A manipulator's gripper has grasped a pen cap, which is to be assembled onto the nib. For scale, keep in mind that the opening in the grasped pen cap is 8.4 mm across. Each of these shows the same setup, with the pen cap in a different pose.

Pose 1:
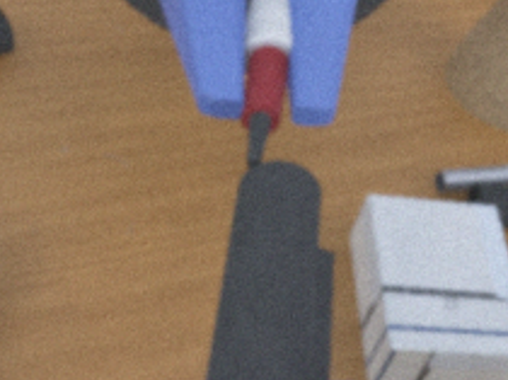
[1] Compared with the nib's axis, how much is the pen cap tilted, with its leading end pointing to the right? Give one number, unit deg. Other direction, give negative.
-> 0
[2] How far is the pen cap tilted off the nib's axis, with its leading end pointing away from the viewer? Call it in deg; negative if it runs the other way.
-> 0
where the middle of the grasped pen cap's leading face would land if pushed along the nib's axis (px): (281, 175)

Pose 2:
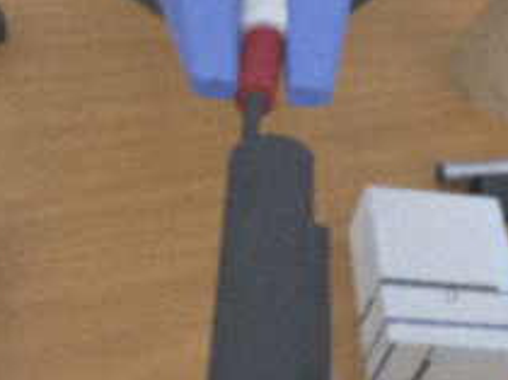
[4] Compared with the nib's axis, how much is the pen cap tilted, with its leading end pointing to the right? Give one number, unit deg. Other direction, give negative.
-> -3
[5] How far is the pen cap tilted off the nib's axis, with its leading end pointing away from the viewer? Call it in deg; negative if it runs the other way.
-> -10
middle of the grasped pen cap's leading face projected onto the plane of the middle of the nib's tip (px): (272, 152)

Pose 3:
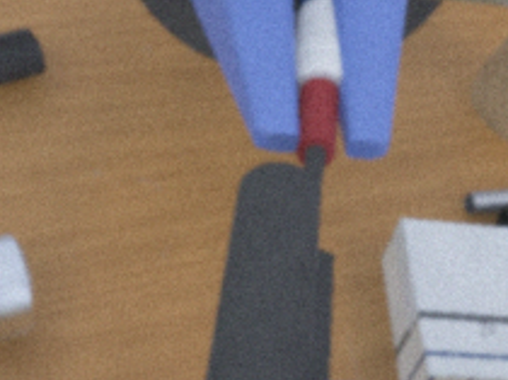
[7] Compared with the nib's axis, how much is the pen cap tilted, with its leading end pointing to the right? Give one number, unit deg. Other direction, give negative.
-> 0
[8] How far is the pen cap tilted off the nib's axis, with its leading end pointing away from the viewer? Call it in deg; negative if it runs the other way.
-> 0
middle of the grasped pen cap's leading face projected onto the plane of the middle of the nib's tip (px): (280, 188)

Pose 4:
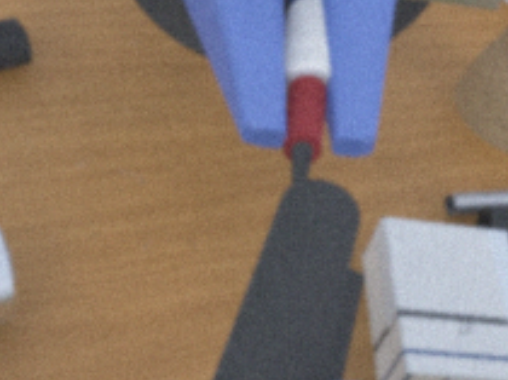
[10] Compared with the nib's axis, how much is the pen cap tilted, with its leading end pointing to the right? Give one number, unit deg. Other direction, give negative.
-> 9
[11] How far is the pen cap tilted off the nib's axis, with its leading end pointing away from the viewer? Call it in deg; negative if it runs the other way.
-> 5
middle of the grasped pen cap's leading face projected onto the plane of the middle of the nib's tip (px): (320, 197)

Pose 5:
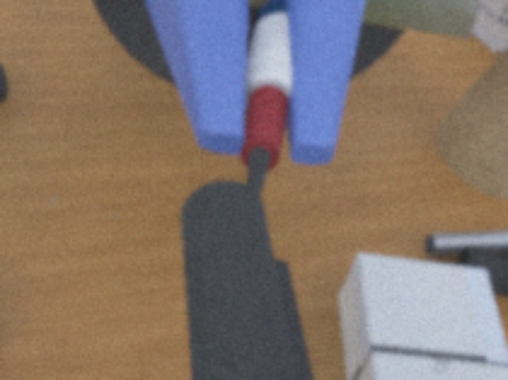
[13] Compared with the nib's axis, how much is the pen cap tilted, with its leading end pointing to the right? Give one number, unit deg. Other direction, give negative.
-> -12
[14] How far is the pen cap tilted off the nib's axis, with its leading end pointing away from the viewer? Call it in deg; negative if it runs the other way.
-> 3
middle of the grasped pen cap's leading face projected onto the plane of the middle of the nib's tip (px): (223, 207)

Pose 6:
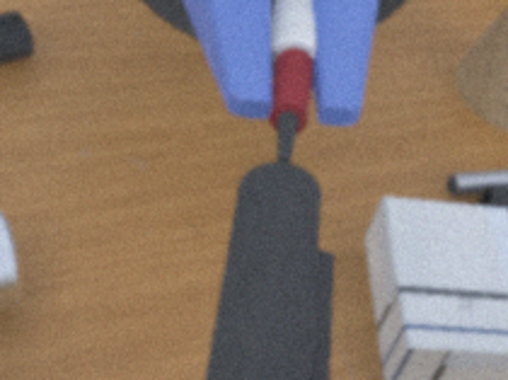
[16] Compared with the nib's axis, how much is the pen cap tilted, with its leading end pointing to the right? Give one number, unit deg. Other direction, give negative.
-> 0
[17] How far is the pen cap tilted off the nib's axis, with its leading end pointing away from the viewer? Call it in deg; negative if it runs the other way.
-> 0
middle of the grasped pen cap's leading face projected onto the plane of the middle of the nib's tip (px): (283, 163)

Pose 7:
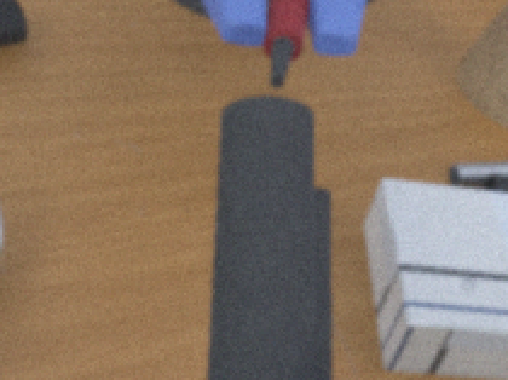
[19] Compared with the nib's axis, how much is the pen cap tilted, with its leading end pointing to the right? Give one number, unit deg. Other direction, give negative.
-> -7
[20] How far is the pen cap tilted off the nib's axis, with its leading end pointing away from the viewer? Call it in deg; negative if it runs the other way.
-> -34
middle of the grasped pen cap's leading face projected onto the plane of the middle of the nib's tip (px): (276, 61)
